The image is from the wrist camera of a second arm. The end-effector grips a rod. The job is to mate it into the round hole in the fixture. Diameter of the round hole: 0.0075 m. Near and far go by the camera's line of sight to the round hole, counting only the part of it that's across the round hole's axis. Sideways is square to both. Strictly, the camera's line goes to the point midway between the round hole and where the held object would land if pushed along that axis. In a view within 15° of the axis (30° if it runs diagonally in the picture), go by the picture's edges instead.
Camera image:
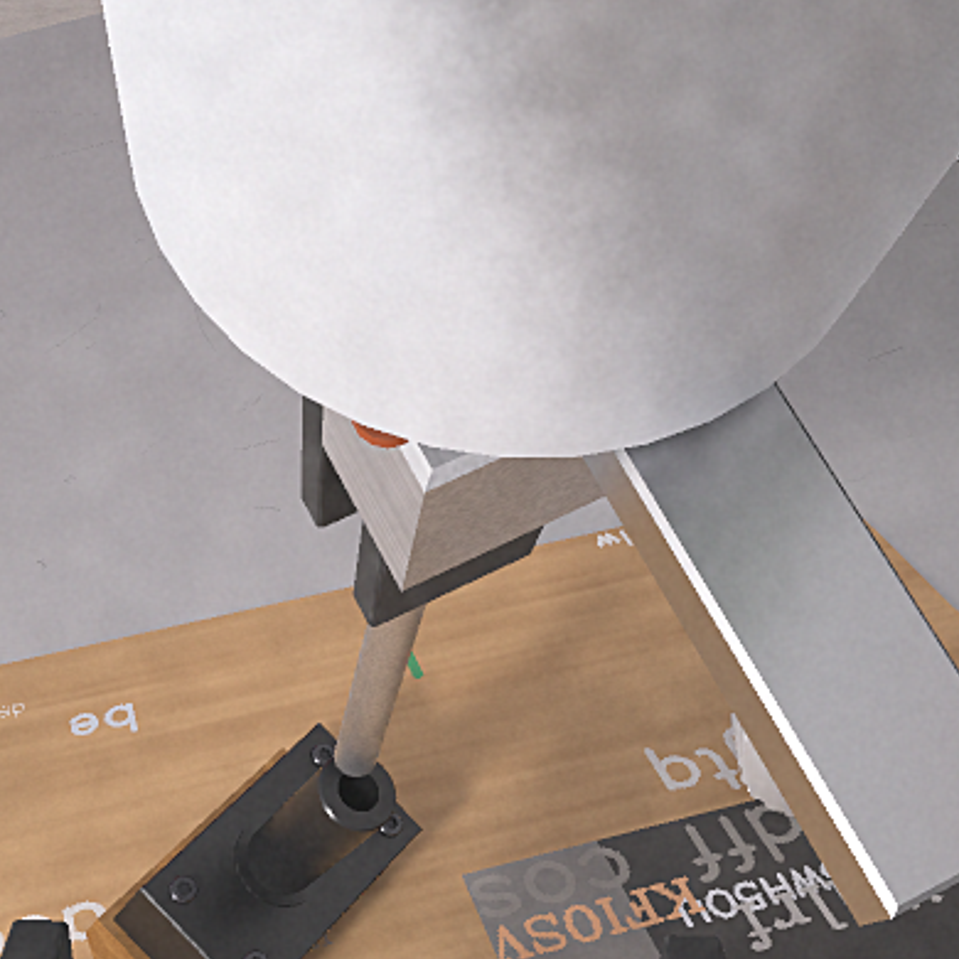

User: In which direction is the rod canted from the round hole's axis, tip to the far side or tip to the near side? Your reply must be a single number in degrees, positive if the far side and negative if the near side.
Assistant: 7
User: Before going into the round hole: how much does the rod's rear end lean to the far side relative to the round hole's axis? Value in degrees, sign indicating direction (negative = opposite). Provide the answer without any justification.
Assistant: -7
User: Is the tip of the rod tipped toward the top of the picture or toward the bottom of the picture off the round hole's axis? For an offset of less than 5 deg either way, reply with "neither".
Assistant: Down
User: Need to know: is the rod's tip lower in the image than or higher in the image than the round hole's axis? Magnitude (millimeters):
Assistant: Higher, 4 mm
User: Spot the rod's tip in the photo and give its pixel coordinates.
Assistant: (355, 757)
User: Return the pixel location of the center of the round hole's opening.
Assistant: (358, 790)
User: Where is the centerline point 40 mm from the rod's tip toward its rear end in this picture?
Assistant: (393, 622)
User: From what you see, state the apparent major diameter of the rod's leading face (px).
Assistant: 43 px
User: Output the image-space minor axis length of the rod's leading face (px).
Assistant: 37 px
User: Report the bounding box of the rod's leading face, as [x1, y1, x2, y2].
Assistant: [333, 738, 376, 776]
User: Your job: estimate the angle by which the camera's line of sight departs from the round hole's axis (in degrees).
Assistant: 32 deg
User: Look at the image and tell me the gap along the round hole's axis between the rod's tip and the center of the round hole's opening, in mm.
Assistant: 2 mm
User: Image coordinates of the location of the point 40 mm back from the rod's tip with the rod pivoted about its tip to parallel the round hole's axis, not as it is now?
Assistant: (466, 652)
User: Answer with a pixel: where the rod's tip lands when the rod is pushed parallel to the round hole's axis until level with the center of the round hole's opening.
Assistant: (350, 762)
